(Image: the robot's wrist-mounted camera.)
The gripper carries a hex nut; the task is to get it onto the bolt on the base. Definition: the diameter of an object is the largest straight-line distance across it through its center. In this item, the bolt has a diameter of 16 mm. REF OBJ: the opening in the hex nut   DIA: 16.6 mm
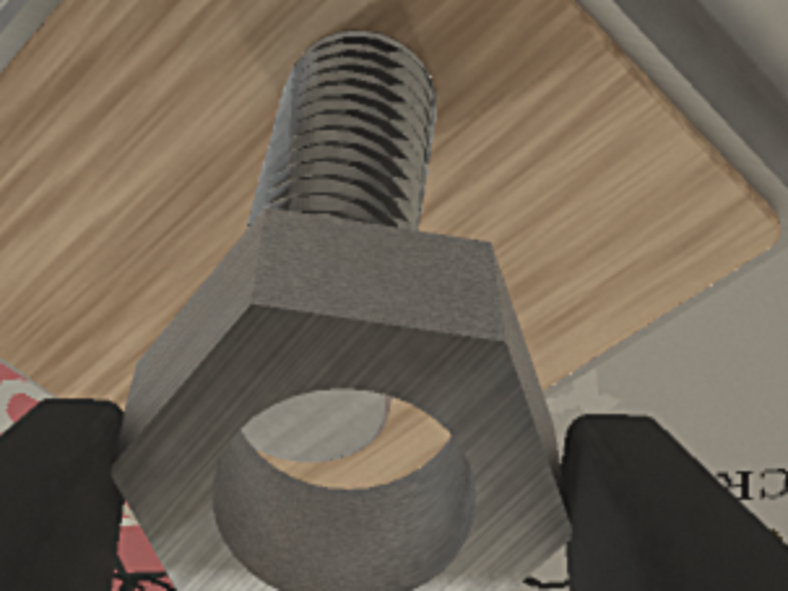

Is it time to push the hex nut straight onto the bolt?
Not yet. Tilt the hex nut's back end 4° to the left and 13° away from the viewer, pivoting on its leading end. Shift the hex nut 4 mm to the left and 13 mm away from the viewer. Then guide it straight on.
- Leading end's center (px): (347, 391)
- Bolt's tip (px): (297, 400)
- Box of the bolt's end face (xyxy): [210, 332, 384, 462]
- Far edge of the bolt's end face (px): (286, 459)
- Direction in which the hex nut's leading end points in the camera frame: [0.03, -0.61, 0.79]
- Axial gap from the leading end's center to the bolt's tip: 12 mm
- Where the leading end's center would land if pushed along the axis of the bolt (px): (366, 287)
